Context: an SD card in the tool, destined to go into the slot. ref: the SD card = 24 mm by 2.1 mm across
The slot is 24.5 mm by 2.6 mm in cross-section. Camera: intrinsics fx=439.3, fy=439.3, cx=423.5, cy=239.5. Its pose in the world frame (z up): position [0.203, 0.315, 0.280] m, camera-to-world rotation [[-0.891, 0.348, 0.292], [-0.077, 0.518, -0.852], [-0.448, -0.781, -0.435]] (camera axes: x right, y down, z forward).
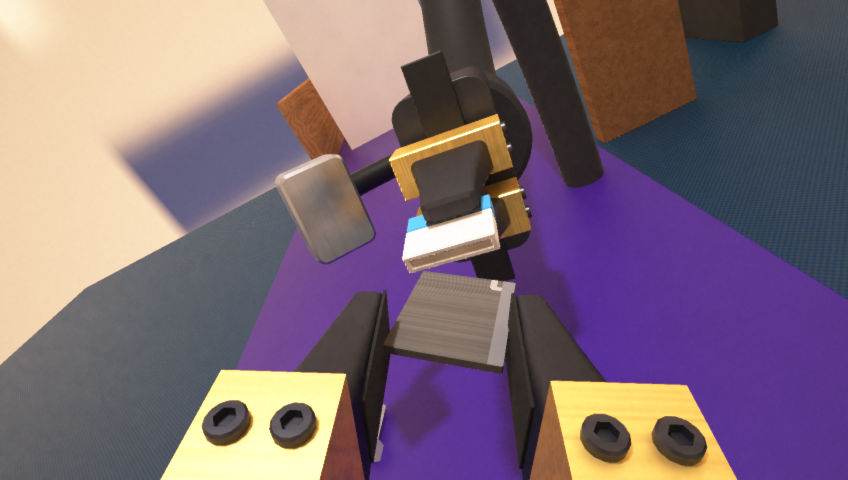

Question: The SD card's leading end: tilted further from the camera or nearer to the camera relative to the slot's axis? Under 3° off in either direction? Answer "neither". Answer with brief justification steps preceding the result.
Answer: Leading end at (468, 279)
30 mm back along its center line: (443, 353)
If it were straight, that would be at (472, 373)
The difference has a component of 16.2 px nearer to the camera
At about 3.37 px/mm, that's 16.2 / 3.37 = 4.8 mm
Its rear end leans asin(4.8 / 30) = 9° that way, so its leading end points further from the camera
So: Further

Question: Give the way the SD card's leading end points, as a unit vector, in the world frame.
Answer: [-0.11, -0.98, -0.18]

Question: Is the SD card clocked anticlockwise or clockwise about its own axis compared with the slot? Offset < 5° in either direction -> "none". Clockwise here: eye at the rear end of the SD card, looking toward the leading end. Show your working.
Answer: Across its leading end, its midline runs from (423, 273) to (515, 286)
Matched to the slot, that would run from (426, 287) to (513, 271)
So it's rolled about 20° clockwise
So: Clockwise

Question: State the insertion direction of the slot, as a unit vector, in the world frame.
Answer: [0.00, -1.00, 0.05]

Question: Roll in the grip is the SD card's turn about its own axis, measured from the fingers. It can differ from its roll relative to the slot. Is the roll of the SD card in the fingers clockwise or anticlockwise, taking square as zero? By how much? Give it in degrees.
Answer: 1° clockwise

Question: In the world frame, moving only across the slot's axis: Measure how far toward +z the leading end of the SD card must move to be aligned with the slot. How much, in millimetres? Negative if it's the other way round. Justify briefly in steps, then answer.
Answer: Move to the right ≈ -4.7 mm, along [-0.92, -0.02, -0.40]
Move further from the camera ≈ 1.6 mm, along [0.40, -0.04, -0.92]
z: -4.7 × -0.4 + 1.6 × -0.92 = 0.4 mm
So: 0.4

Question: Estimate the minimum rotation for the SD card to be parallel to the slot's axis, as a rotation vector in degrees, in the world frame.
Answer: [-13, 0, 7]

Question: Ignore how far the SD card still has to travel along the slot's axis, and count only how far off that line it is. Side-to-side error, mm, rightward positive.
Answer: 4.7 mm

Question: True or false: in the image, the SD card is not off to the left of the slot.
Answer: True

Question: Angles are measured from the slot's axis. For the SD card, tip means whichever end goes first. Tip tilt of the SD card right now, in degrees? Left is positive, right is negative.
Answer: -11°

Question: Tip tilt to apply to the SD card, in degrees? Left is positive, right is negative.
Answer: +11°

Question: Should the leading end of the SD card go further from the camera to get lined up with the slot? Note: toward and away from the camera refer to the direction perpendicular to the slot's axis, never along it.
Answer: Yes

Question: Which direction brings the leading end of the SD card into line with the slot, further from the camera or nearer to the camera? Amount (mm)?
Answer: 1.6 mm further

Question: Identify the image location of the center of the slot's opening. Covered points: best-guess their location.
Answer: (450, 254)

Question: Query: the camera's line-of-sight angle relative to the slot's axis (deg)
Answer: 36

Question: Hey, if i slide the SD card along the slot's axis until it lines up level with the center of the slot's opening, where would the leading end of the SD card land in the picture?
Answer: (466, 249)
